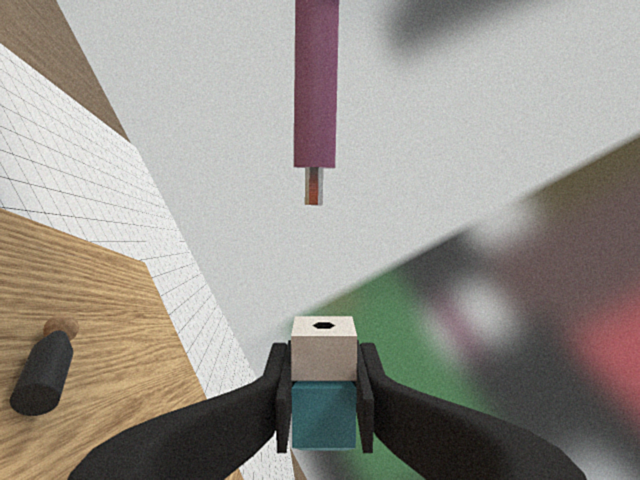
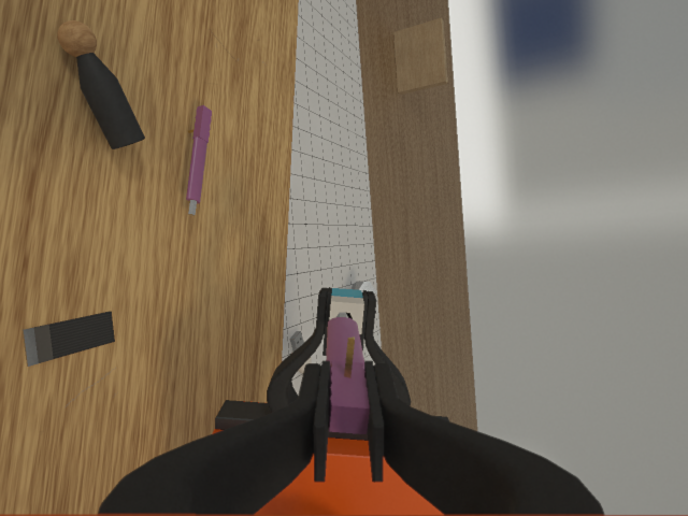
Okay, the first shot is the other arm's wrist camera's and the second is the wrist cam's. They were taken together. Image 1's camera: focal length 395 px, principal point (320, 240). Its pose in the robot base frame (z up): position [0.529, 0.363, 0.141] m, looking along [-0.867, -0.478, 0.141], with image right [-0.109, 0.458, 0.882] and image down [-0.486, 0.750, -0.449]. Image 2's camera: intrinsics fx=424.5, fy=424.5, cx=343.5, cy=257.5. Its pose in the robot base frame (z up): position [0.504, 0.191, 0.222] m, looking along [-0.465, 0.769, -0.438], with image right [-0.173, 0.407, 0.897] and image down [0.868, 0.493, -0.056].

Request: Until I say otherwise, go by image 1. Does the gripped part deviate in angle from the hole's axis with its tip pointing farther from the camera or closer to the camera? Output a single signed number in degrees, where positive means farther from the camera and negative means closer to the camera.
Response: -1
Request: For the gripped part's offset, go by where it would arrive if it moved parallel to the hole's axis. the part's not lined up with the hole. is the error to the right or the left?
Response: to the left
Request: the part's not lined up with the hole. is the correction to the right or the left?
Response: to the right
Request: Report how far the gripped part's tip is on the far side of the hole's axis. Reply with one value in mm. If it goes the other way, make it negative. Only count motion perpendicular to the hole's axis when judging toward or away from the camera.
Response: 8.0
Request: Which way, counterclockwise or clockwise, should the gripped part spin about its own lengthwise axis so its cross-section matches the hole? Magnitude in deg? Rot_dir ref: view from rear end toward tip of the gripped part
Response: Counterclockwise, 1 degree
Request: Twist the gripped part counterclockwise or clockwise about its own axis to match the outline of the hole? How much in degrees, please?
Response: Counterclockwise, 1 degree
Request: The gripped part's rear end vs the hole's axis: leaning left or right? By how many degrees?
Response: Right, 1 degree
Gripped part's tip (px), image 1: (313, 205)
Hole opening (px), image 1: (323, 325)
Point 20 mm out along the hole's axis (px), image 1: (323, 235)
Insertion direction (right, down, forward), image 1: [0.00, 0.99, 0.13]
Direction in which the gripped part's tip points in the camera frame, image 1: [-0.02, 0.99, 0.11]
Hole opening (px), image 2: (346, 317)
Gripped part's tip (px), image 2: (342, 317)
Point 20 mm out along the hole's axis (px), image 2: (346, 334)
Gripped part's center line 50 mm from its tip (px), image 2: (346, 378)
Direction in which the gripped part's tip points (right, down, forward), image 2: [-0.02, -0.14, 0.99]
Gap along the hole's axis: 26.2 mm
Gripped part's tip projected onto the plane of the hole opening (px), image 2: (342, 298)
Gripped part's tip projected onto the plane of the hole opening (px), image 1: (313, 314)
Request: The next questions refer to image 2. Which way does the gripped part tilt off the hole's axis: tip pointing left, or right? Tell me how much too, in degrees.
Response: Left, 1 degree
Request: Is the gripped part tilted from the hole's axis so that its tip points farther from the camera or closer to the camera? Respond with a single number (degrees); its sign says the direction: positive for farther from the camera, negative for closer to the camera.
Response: 1
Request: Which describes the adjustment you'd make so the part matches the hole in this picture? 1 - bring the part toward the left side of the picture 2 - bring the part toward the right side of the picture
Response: 2
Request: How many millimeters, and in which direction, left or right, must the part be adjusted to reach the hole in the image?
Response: 1.5 mm, right
